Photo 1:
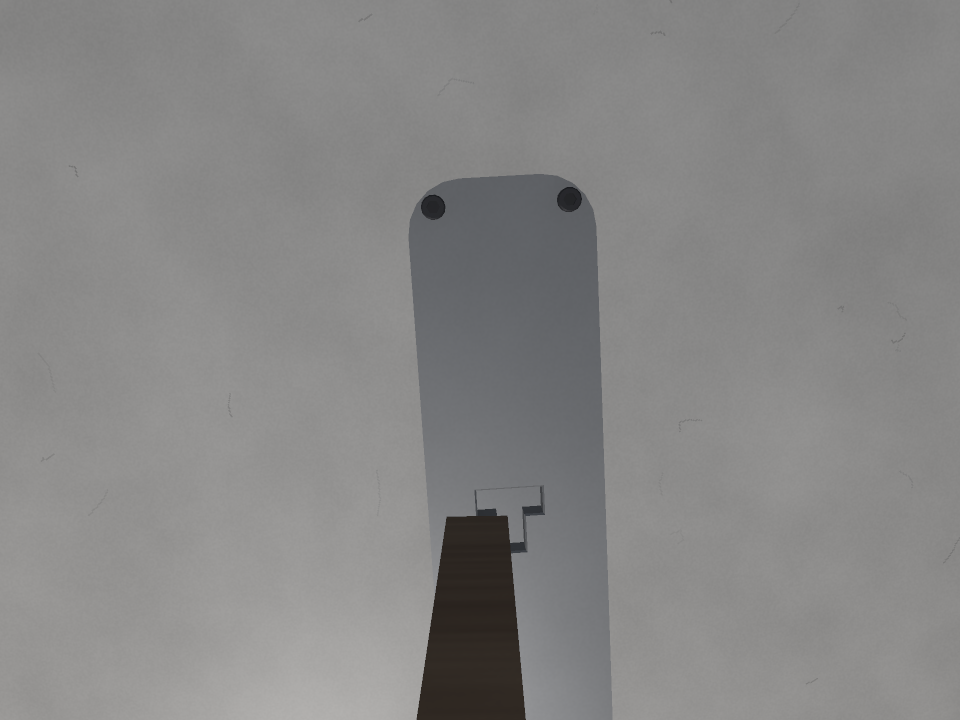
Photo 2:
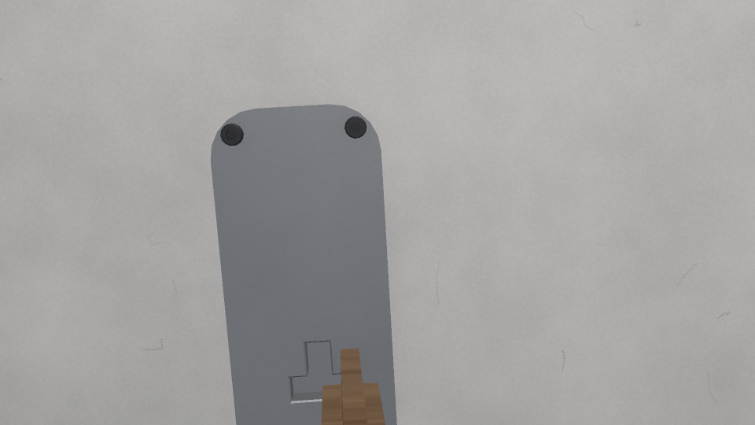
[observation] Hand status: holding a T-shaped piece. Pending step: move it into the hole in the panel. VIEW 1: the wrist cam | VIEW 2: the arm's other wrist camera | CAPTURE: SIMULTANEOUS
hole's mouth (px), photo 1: (510, 520)

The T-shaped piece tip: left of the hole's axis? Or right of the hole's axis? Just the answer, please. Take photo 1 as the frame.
left

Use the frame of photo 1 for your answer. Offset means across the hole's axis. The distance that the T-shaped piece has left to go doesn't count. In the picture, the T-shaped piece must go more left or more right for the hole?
More right
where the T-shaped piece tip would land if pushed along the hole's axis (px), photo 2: (350, 362)
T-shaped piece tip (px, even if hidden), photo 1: (477, 544)
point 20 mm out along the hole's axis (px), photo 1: (519, 560)
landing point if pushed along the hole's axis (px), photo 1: (476, 530)
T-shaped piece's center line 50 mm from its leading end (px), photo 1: (473, 694)
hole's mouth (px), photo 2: (319, 371)
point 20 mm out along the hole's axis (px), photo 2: (313, 409)

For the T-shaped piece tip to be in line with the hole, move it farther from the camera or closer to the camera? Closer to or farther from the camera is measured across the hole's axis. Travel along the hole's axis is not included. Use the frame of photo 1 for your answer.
closer

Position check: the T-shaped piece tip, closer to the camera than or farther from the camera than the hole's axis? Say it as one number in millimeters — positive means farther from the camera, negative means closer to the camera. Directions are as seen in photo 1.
1.2
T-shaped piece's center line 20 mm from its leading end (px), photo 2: (353, 415)

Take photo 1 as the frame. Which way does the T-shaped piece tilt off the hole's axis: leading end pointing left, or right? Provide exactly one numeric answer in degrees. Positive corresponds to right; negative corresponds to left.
2

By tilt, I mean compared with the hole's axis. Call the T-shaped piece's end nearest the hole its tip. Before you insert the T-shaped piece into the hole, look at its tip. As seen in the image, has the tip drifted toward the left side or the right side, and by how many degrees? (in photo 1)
The right side, 2 degrees
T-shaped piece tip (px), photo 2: (350, 374)
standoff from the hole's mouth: 7.3 mm
